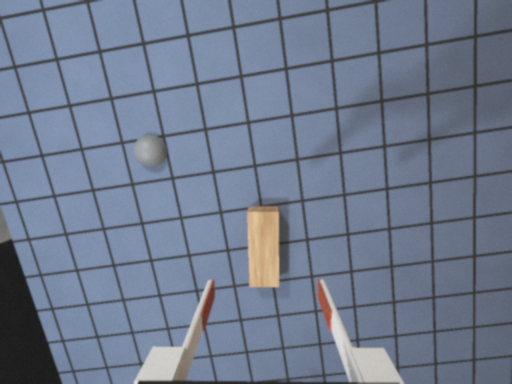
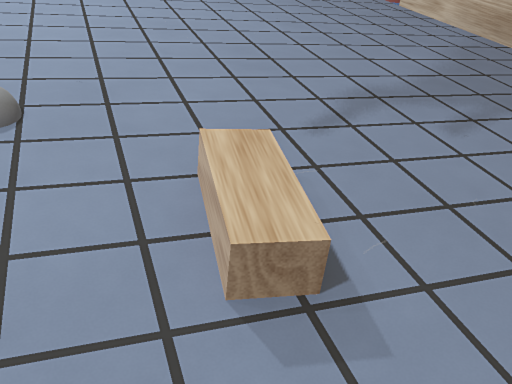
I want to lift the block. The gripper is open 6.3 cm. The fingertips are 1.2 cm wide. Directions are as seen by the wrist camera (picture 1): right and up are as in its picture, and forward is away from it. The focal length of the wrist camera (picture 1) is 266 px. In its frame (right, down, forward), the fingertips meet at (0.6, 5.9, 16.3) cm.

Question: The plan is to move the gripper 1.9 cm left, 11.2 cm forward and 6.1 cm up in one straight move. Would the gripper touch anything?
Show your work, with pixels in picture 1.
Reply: Path of the gripper's tip: (265, 287) to (243, 189)
Height above the table: 13.3 cm to 1.2 cm
Nothing is in the way.
Answer: No.
